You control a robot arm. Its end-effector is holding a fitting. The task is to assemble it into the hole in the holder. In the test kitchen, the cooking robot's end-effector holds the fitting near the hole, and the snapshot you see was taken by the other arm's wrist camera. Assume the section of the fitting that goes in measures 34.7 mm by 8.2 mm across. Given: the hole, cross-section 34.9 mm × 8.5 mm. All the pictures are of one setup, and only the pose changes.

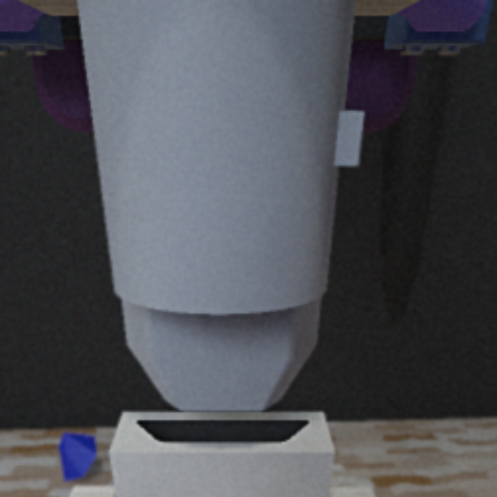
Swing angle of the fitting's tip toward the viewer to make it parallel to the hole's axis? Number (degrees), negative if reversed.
0

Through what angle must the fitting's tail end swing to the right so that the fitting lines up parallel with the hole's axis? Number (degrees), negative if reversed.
0

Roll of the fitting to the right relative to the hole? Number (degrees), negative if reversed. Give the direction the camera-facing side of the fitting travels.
0

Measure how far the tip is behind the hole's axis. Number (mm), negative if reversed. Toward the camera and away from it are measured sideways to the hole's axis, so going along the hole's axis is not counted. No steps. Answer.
0.0

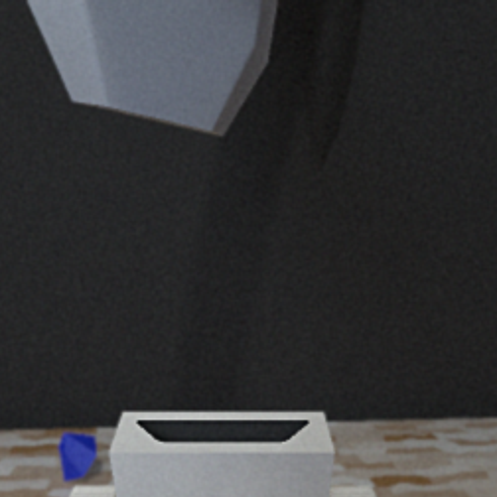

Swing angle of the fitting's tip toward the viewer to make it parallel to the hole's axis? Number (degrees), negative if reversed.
-5

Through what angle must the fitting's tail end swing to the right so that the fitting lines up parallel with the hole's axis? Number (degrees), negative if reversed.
-10

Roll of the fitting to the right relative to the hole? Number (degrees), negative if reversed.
24

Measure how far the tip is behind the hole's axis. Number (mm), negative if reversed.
1.7

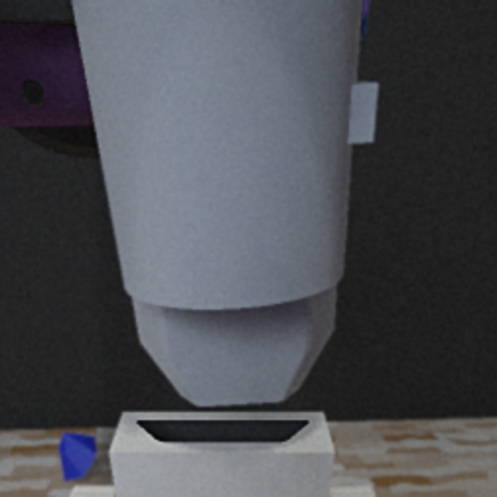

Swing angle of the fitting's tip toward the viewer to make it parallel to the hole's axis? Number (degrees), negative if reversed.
2

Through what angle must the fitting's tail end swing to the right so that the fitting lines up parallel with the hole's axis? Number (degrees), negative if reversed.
3

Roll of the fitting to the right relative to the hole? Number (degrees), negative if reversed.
1

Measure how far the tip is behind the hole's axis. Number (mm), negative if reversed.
-1.1

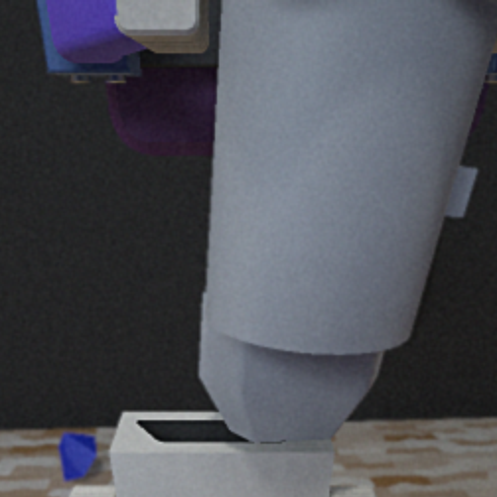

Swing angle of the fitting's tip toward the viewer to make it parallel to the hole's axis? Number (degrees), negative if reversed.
0

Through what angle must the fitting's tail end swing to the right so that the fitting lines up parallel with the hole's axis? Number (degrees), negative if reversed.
-5

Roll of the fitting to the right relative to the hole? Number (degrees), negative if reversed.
12

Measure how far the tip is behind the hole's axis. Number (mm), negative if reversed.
-2.0

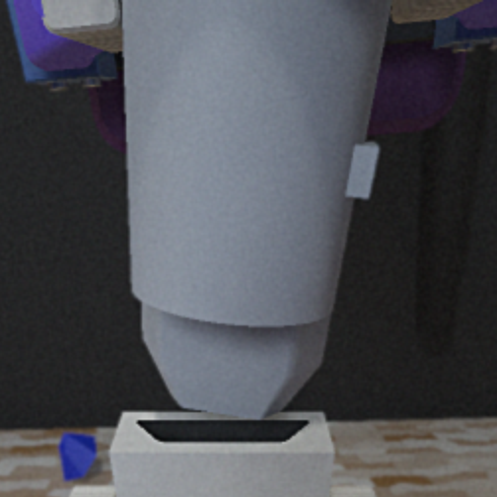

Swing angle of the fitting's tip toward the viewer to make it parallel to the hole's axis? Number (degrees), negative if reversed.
1

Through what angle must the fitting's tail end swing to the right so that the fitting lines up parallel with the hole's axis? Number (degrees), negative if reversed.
-4

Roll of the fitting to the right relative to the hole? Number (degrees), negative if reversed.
-10

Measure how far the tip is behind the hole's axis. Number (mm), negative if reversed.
3.0

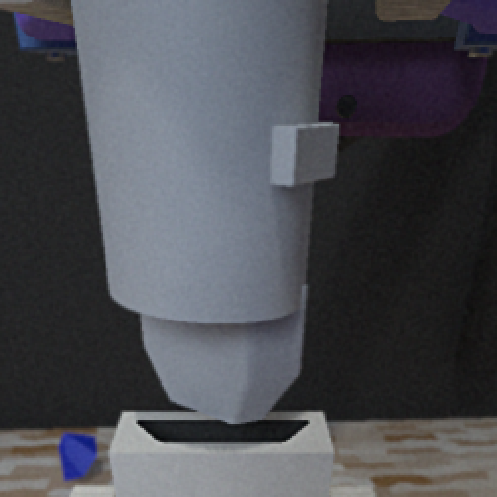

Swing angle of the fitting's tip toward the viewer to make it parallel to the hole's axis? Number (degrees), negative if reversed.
1

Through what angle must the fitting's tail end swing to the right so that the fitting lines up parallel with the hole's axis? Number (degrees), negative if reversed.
0

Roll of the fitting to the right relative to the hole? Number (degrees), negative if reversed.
-36

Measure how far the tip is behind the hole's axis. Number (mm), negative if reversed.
1.4

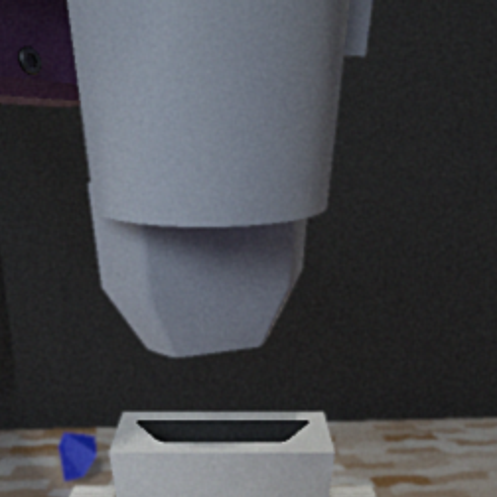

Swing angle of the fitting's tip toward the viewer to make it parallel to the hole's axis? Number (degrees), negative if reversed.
1

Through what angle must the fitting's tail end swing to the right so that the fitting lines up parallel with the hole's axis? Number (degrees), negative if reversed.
-1

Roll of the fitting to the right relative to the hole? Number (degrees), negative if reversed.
20

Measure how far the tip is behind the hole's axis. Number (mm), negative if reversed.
-1.7

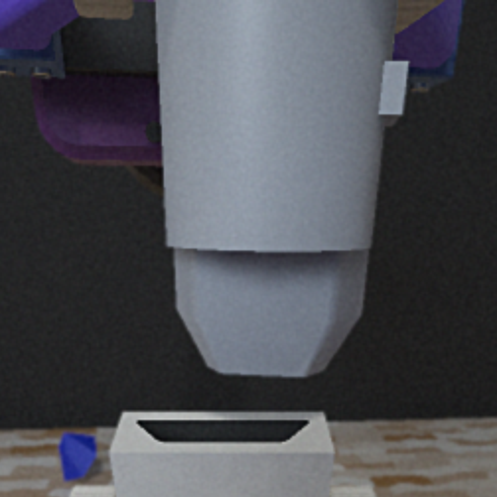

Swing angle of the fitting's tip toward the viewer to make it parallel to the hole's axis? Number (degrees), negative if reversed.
-9

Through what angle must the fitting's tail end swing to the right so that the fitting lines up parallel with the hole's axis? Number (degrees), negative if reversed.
0

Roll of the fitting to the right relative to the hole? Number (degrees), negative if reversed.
-9

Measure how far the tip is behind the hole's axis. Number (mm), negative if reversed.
4.1
